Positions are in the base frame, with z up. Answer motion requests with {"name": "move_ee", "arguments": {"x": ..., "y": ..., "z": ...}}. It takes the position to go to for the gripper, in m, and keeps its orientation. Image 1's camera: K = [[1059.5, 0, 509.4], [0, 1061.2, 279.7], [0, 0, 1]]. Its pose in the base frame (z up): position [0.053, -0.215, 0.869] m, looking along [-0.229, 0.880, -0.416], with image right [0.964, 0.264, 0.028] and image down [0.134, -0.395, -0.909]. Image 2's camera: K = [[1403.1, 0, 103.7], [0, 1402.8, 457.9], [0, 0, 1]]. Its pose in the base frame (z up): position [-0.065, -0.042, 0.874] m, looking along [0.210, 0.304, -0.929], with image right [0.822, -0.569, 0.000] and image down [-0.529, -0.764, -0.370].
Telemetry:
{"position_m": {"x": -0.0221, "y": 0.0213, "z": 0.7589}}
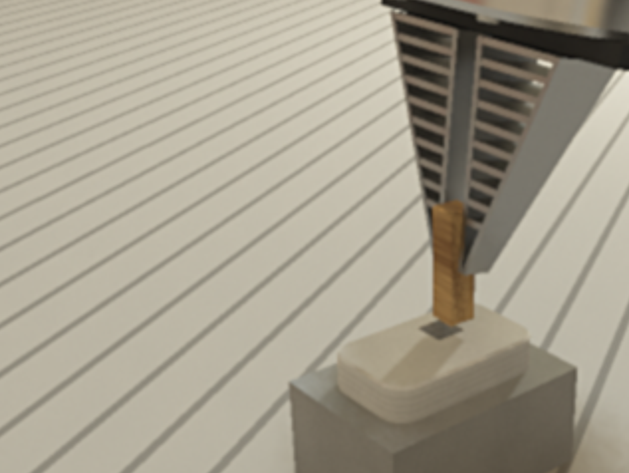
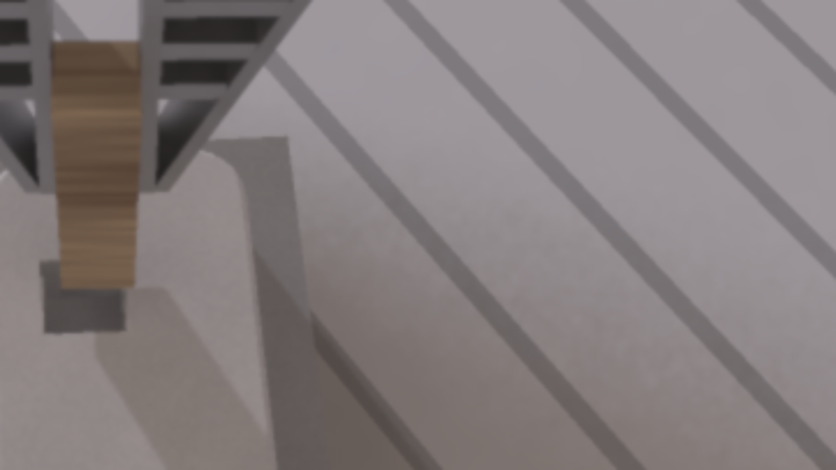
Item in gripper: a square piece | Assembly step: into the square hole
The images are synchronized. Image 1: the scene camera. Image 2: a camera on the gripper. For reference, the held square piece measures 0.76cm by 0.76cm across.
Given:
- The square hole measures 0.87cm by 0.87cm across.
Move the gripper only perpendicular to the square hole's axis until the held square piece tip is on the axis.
{"name": "move_ee", "arguments": {"x": -0.0250, "y": 0.0198, "z": 0.7589}}
